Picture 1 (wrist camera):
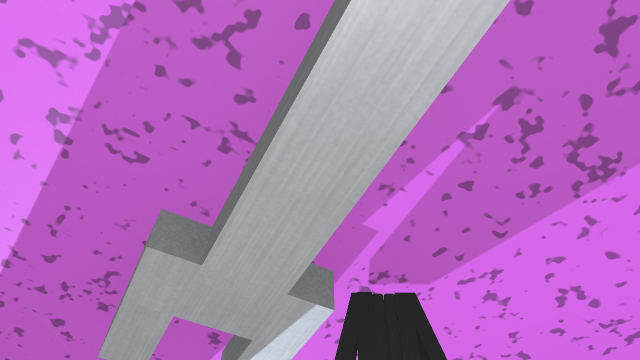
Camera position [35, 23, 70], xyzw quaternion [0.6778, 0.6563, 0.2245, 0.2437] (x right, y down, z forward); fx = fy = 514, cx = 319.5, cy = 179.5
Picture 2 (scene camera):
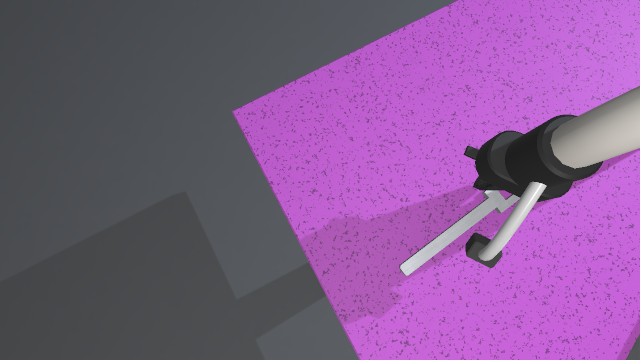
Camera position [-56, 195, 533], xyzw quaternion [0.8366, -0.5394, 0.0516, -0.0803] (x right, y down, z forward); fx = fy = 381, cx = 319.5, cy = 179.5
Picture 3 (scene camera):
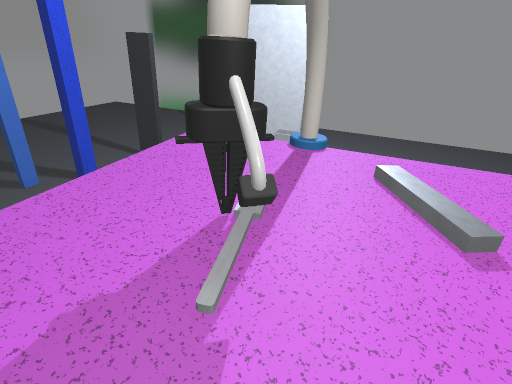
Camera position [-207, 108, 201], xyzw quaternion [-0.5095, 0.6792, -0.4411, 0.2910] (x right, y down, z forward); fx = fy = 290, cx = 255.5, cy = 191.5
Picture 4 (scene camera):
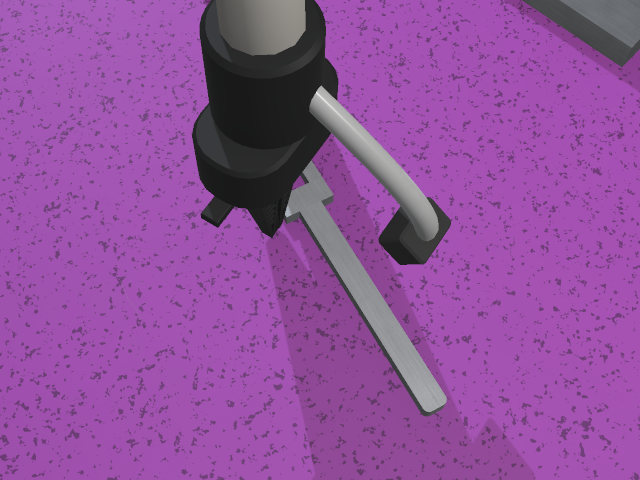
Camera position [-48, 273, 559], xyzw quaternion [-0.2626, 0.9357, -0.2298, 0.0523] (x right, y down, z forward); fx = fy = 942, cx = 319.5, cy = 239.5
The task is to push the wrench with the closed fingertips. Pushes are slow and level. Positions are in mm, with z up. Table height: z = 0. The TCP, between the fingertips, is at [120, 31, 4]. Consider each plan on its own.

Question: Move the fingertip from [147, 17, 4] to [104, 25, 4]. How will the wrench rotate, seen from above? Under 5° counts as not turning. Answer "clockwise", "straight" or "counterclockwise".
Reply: straight

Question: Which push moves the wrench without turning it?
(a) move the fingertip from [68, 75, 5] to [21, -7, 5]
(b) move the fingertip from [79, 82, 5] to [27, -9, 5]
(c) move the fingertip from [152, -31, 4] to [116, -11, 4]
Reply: (c)

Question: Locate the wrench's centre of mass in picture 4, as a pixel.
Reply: [348, 270]

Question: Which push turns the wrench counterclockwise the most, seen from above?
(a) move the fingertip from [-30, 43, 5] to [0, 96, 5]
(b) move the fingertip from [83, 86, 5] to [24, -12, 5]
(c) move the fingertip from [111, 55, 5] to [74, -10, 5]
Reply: (b)

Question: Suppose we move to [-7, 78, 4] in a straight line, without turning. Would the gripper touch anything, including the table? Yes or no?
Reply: Yes

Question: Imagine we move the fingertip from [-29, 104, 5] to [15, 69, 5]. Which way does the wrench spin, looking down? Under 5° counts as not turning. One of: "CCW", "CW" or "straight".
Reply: straight
